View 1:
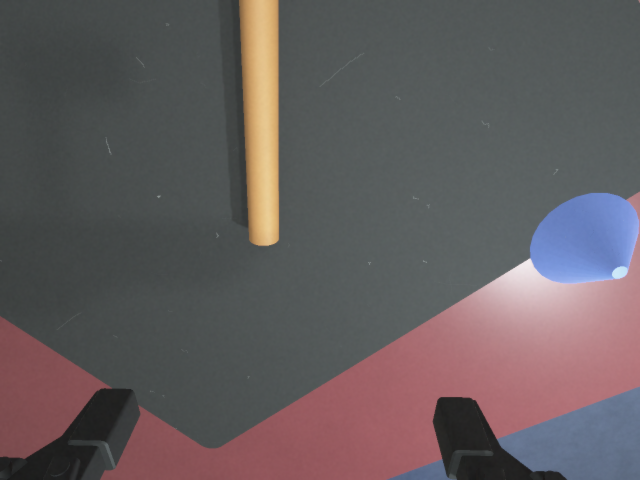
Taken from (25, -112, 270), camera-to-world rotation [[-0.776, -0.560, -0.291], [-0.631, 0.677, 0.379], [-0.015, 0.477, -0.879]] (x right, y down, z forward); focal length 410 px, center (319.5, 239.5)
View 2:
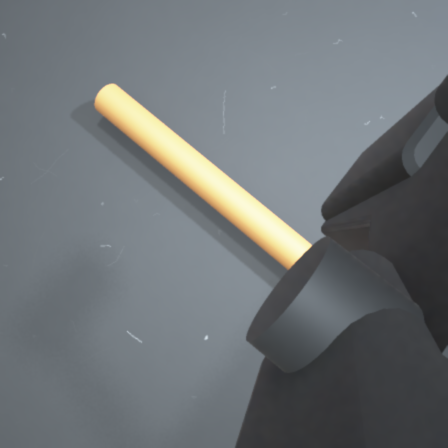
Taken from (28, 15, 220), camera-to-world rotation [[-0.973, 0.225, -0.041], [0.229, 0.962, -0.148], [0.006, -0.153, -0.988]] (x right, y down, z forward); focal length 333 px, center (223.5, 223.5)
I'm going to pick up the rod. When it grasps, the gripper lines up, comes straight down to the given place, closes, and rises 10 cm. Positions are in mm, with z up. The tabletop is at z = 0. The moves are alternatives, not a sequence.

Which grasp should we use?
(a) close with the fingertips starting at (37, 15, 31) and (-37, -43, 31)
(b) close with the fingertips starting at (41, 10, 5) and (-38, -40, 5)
(b)

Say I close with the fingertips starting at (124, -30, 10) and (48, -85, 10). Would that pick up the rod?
No

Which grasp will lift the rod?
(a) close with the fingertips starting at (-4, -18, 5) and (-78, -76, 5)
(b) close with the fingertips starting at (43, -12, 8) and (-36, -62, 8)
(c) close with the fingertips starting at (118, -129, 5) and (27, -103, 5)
(b)

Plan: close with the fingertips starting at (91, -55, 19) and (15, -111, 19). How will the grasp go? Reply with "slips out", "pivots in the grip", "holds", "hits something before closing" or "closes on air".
slips out

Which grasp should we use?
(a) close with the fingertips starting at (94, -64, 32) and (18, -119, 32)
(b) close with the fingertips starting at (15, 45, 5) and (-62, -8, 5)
(b)

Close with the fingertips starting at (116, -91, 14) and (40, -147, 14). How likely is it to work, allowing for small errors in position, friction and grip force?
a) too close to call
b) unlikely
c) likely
a
